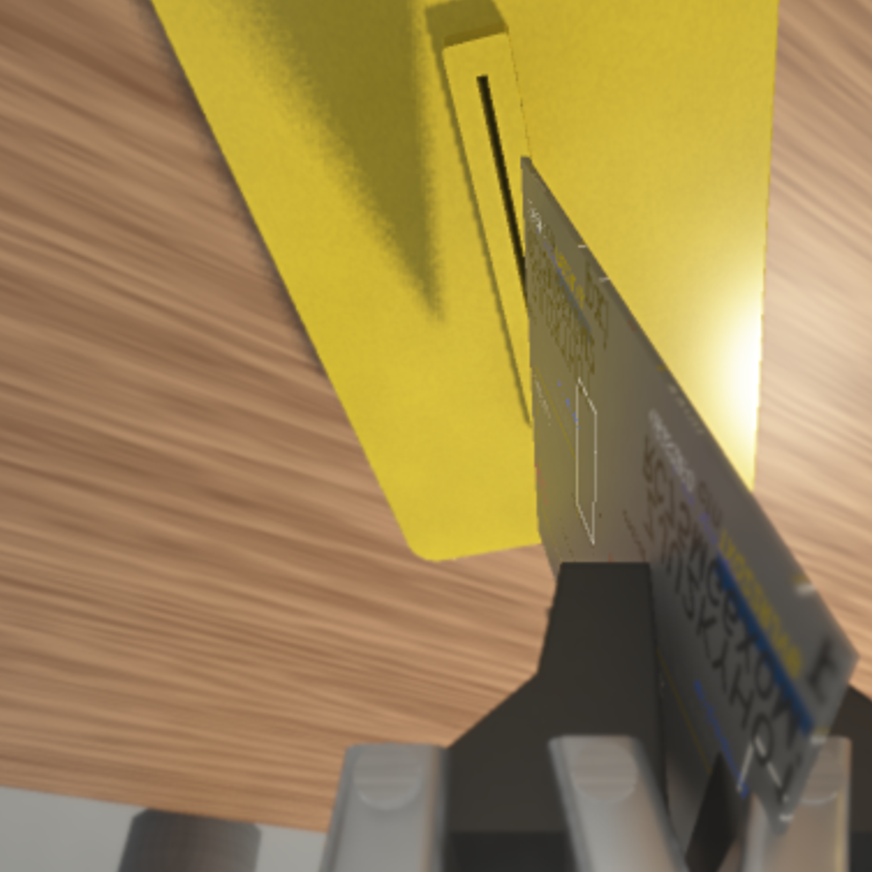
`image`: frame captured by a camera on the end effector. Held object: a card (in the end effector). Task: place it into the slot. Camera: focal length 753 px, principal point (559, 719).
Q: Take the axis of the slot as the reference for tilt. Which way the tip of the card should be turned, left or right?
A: It should be turned to the right.
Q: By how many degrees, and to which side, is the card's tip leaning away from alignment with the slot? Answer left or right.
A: 9.4 degrees, left
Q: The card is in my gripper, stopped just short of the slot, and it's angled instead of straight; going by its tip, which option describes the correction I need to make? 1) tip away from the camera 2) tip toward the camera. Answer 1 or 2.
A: 2
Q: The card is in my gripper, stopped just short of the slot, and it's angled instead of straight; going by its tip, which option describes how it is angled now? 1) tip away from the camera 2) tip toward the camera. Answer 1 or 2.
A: 1
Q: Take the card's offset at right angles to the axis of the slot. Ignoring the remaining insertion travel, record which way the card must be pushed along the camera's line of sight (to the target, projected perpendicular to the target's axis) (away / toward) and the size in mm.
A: Toward, 1.9 mm
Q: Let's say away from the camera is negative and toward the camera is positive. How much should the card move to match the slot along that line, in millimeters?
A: +1.9 mm
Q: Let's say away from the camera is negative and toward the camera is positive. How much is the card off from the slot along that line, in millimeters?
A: -1.9 mm
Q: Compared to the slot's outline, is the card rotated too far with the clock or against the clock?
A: with
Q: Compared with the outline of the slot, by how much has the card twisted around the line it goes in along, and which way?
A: Clockwise, 10.0°.
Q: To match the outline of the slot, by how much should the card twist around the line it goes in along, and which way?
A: Anticlockwise, 10.0°.
